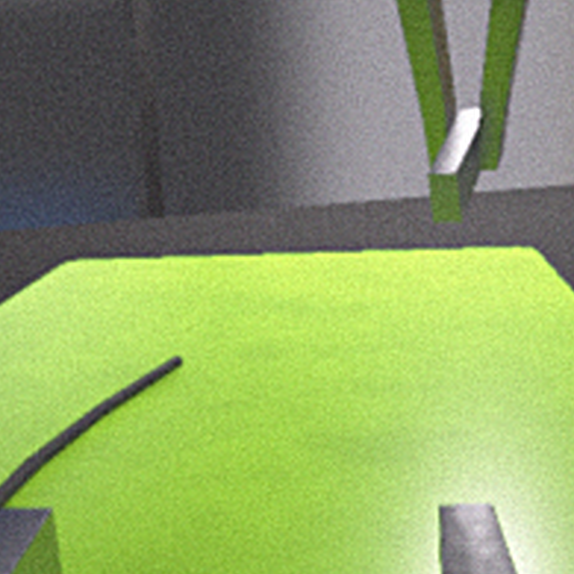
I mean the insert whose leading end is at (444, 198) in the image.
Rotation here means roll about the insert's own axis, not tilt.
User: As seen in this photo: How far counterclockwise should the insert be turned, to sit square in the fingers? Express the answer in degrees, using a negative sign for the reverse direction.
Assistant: -6

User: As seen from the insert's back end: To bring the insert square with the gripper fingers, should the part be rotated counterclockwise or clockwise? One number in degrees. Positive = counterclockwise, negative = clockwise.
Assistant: 6
